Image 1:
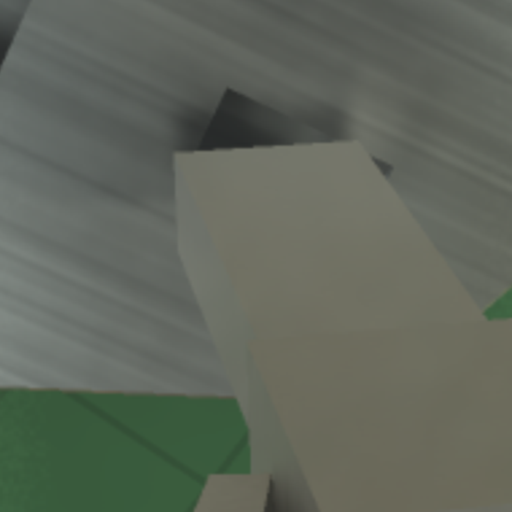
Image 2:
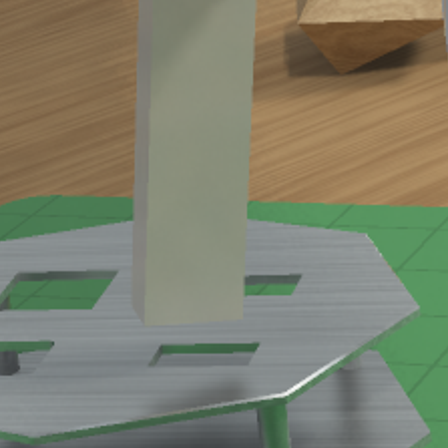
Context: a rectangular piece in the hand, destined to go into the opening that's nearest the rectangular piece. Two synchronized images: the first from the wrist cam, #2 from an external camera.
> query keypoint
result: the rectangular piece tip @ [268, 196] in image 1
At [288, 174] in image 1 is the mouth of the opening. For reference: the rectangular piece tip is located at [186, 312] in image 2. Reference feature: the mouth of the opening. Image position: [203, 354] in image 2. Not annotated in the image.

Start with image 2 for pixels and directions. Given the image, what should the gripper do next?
Swing the rectangular piece's rear end 8° left and 2° to the far side, pivoting on its tip. Turn it 28° clockwise, as seen from its rear end. Move the rectangular piece 2 mm right and 1 mm to the far side. Then push it straight in.
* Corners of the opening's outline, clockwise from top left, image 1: [227, 87], [394, 166], [347, 259], [181, 182]
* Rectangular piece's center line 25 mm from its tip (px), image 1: [317, 286]
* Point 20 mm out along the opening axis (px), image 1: [296, 226]
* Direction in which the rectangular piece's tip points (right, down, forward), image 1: [-0.21, -0.38, 0.90]
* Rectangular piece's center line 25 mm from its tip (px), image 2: [191, 171]
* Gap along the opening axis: 8 mm
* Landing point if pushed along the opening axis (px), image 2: [192, 357]
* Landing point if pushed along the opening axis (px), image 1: [265, 176]

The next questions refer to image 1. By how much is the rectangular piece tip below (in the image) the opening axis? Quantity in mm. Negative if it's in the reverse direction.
0
